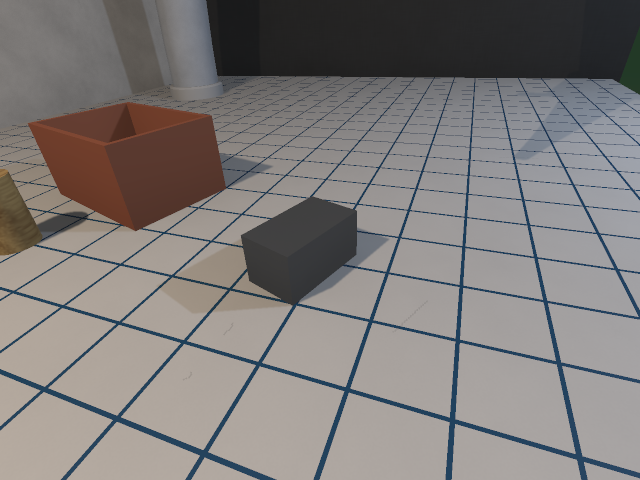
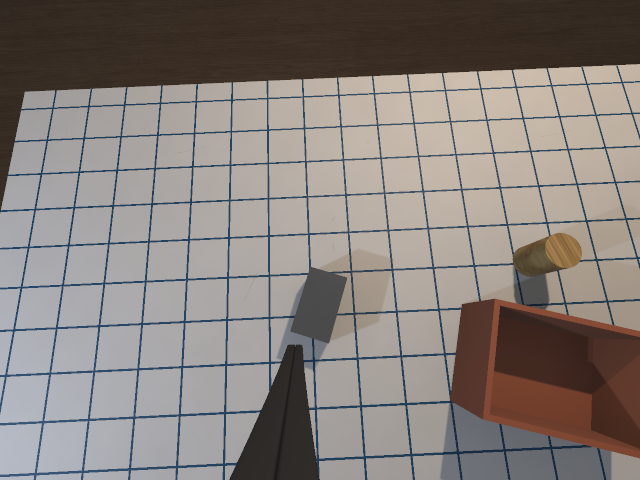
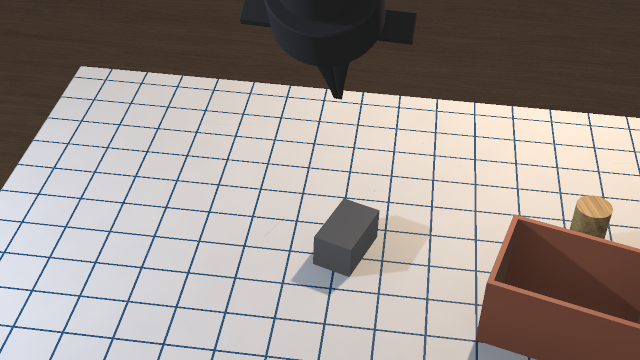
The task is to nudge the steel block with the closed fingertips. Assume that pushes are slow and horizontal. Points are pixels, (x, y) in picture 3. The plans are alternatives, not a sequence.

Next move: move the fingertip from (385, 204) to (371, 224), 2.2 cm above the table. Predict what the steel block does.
It slides, and turns clockwise by about 20° (seen from above).

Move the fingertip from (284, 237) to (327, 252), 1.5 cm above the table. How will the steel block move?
It slides, and turns counterclockwise by about 20° (seen from above).

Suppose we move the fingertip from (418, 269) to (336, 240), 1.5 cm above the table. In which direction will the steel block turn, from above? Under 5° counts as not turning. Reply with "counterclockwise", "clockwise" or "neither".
clockwise

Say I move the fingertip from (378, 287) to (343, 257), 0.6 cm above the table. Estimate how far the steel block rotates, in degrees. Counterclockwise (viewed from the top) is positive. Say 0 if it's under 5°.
-21

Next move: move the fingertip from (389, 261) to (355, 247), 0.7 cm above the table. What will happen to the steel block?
It slides along with almost no turn.

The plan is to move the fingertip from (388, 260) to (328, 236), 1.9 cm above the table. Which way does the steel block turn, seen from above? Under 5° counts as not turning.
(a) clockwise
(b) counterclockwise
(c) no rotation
a

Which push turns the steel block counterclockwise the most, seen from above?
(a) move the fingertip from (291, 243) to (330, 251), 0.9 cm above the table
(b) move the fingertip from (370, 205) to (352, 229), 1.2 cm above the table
(a)

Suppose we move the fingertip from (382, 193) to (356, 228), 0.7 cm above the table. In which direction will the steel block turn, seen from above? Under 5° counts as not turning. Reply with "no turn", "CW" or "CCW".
no turn

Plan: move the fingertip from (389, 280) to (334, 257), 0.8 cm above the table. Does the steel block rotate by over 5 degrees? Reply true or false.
true

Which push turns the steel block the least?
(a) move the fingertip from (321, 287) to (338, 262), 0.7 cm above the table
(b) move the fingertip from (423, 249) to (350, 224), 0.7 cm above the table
(a)
